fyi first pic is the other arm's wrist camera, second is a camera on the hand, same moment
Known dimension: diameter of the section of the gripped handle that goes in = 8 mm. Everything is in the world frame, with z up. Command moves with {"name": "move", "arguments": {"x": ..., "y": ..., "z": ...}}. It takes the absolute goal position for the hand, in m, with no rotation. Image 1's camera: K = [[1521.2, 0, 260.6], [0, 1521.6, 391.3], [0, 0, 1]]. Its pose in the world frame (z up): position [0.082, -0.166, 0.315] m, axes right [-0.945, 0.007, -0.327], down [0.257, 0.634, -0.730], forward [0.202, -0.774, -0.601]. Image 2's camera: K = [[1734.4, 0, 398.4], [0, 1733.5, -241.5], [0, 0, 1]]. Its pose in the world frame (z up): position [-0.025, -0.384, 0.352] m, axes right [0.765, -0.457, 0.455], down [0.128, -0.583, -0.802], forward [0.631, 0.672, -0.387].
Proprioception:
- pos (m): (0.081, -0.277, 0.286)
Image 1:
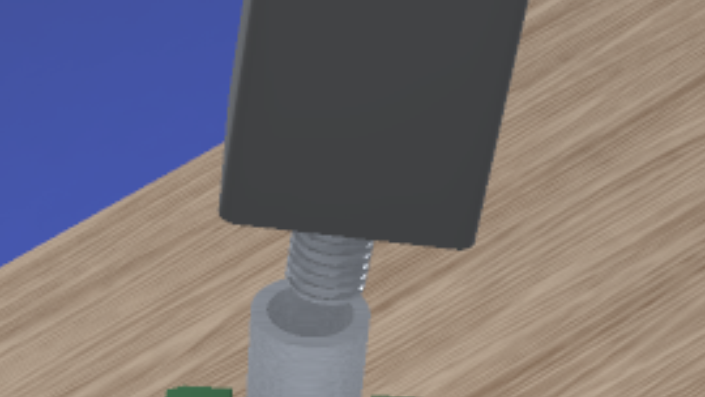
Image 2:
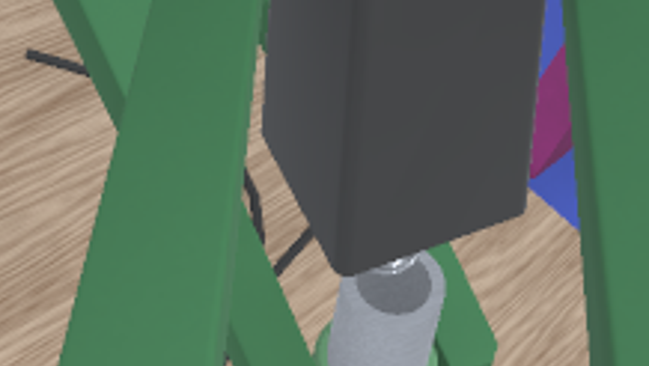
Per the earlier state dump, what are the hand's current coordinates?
(0.081, -0.277, 0.286)
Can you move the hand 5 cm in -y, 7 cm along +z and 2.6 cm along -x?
{"name": "move", "arguments": {"x": 0.055, "y": -0.327, "z": 0.356}}
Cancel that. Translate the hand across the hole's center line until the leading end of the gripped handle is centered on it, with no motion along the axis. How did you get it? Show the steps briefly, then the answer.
Now at (0.081, -0.277, 0.286)
Move by (0.001, -0.002, 0.000)
x: 0.081 + 0.001 = 0.082
y: -0.277 - 0.002 = -0.279
z: 0.286 + 0.000 = 0.286
=> {"name": "move", "arguments": {"x": 0.082, "y": -0.279, "z": 0.286}}
